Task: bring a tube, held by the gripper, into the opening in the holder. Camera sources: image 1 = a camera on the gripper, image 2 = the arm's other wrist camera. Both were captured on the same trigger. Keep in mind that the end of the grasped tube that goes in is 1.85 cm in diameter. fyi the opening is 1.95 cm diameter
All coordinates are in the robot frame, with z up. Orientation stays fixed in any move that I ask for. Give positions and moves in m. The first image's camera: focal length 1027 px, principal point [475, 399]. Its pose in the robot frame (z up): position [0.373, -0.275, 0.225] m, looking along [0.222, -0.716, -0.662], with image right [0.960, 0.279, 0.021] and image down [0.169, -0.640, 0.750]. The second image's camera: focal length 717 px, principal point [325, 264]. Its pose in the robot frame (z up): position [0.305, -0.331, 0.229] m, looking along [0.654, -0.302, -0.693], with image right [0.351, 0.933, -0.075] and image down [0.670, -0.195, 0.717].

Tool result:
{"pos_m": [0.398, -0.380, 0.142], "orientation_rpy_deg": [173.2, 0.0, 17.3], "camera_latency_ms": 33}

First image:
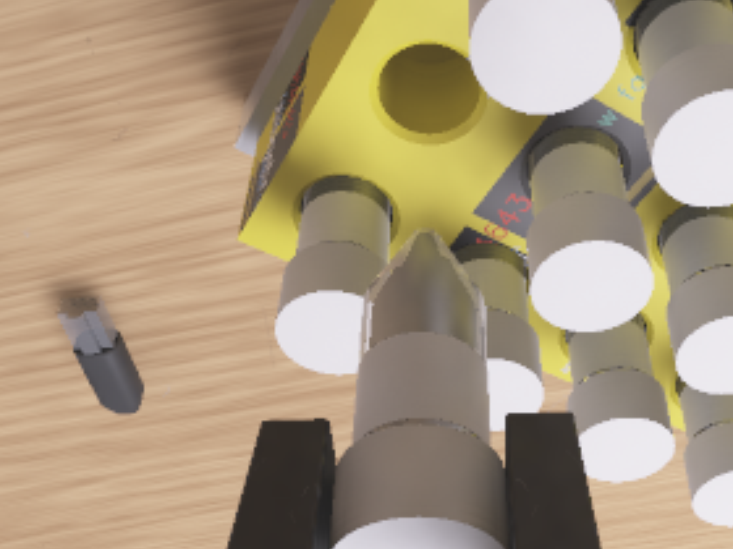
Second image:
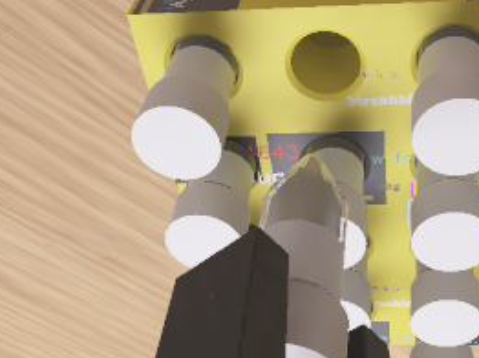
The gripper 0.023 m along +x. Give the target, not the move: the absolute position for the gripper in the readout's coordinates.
[0.421, -0.380, 0.142]
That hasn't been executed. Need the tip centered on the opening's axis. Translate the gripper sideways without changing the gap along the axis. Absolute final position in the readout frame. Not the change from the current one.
[0.398, -0.380, 0.142]
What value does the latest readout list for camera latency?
33 ms
